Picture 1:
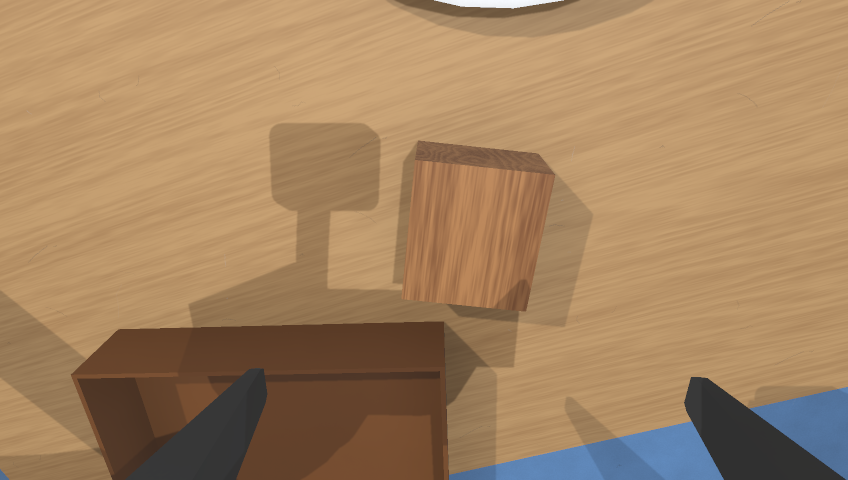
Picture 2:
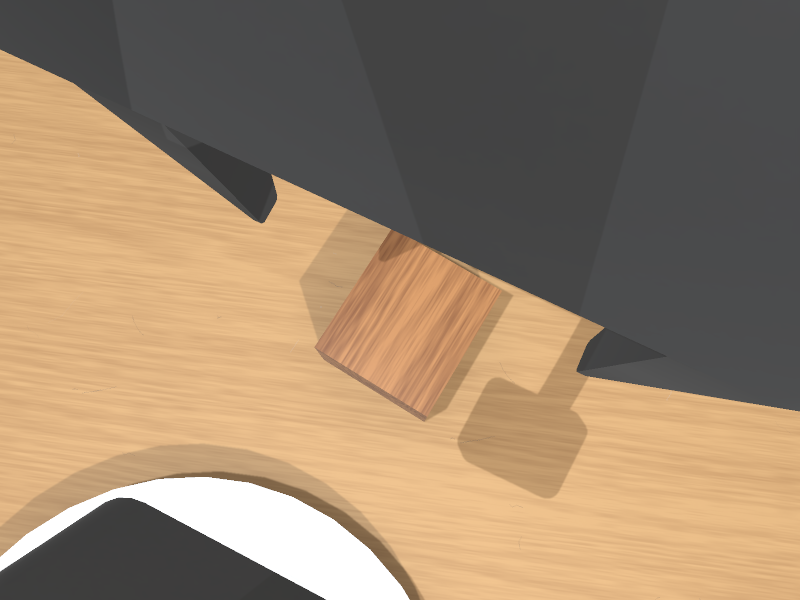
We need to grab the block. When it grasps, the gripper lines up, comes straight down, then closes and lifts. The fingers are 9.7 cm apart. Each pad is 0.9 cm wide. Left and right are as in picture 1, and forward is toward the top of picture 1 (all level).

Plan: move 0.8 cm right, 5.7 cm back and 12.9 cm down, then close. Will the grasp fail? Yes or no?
Yes

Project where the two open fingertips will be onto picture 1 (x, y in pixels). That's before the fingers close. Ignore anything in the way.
(374, 306) and (564, 310)

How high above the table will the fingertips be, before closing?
2.0 cm

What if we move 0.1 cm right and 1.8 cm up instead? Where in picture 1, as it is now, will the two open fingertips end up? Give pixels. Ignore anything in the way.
(241, 441) and (734, 452)

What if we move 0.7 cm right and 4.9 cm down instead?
(334, 282) and (637, 287)
